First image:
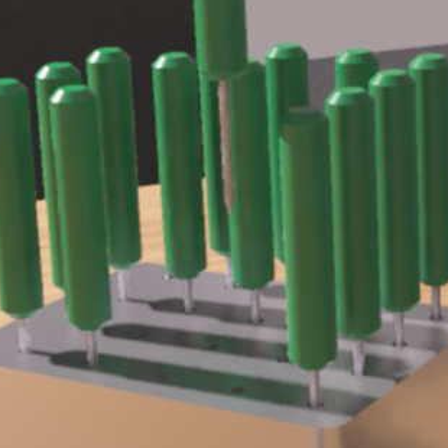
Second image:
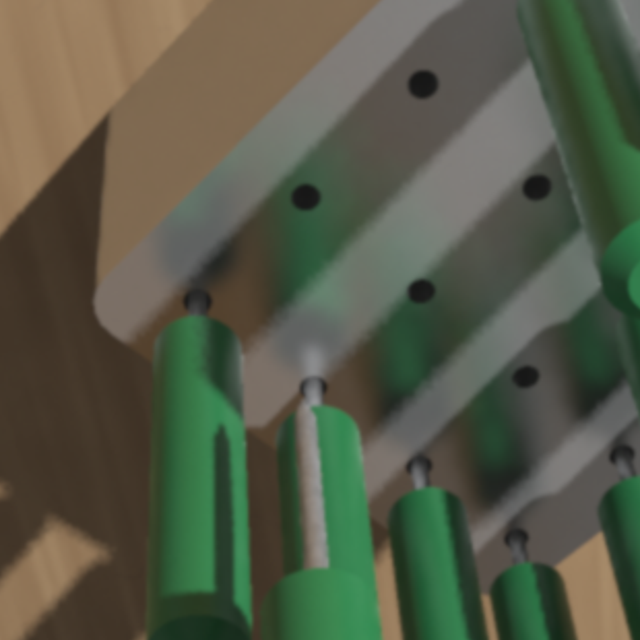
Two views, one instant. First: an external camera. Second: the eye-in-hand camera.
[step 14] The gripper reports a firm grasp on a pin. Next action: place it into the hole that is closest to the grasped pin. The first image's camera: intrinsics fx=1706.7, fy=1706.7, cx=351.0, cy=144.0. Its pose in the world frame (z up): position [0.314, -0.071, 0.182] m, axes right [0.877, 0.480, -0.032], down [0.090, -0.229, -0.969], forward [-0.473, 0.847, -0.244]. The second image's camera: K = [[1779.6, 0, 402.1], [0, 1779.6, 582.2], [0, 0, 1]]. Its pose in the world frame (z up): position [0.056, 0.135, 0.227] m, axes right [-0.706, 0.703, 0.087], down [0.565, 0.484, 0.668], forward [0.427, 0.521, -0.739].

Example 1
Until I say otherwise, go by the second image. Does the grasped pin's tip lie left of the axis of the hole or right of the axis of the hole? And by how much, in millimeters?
2.1 mm left
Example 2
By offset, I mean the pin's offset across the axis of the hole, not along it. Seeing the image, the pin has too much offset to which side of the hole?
The left
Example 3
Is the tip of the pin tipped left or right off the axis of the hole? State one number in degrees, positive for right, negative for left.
0.0
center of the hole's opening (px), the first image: x=237, y=390
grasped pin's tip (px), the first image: x=230, y=215
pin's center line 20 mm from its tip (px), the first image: x=226, y=120
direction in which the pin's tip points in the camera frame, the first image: [0.03, 0.97, 0.24]
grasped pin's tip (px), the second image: x=303, y=399
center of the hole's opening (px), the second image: x=305, y=197
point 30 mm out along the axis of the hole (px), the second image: x=319, y=345
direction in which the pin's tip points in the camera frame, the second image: [-0.09, -0.67, 0.74]
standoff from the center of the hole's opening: 39.2 mm
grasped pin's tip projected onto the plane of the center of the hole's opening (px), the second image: x=287, y=198
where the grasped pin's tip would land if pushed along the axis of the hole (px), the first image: x=240, y=393
